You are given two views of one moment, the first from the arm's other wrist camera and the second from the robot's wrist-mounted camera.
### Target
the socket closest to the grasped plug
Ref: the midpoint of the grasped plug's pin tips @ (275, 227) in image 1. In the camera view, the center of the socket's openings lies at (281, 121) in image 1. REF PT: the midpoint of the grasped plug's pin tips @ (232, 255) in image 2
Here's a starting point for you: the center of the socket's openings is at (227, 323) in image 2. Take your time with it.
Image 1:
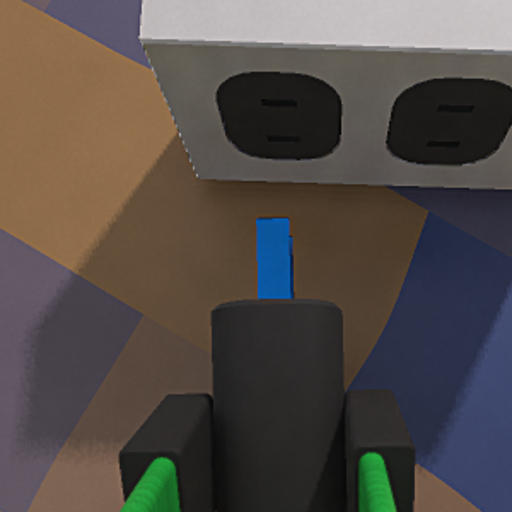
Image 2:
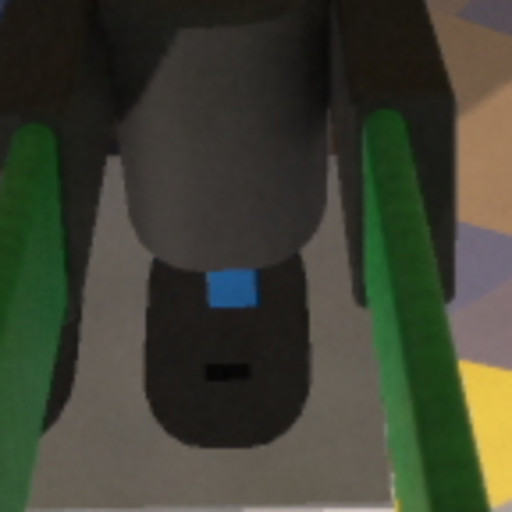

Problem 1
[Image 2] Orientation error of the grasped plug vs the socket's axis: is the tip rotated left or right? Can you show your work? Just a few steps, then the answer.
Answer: Tip at (232, 255)
50 mm back along its center line: (217, 14)
If it were straight, that would be at (242, 60)
The difference has a component of 28.7 px left
At about 8.56 px/mm, that's 28.7 / 8.56 = 3.4 mm
Its rear end leans asin(3.4 / 50) = 4° that way, so its tip points right
Answer: right
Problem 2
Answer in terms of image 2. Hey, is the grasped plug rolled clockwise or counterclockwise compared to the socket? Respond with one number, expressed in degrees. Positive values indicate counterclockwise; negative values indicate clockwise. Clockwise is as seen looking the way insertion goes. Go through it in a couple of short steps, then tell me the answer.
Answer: Across its tip, its midline runs from (210, 256) to (254, 254)
Matched to the socket, that would run from (210, 256) to (254, 254)
So it's rolled about 0°
Answer: 0
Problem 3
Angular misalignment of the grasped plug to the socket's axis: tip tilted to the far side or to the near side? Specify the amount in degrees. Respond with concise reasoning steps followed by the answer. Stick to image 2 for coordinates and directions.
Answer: Tip at (232, 255)
50 mm back along its center line: (217, 14)
If it were straight, that would be at (242, 60)
The difference has a component of 46.8 px to the far side
At about 7.84 px/mm, that's 46.8 / 7.84 = 6.0 mm
Its rear end leans asin(6.0 / 50) = 7° that way, so its tip points to the near side
Answer: 7° to the near side
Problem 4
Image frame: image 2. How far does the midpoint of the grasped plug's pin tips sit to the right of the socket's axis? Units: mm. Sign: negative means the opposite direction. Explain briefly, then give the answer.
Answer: Tip at (232, 255), socket at (227, 323)
Gap along the axis ≈ 23.1 mm
Pushed straight in, it lands at (228, 322)
Its miss has a component of 1.0 px right
Scale that way ≈ 6.48 px/mm
Offset = 1.0 / 6.48 = 0.2 mm
Answer: 0.2
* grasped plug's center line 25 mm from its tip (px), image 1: (278, 349)
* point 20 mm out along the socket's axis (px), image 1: (276, 212)
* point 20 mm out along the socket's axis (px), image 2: (230, 266)
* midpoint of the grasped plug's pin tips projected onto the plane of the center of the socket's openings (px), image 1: (280, 122)
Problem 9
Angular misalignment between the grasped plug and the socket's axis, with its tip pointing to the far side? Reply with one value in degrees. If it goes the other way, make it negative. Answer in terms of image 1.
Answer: -7
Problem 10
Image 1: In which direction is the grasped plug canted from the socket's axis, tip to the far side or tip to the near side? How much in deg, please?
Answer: 7° to the near side
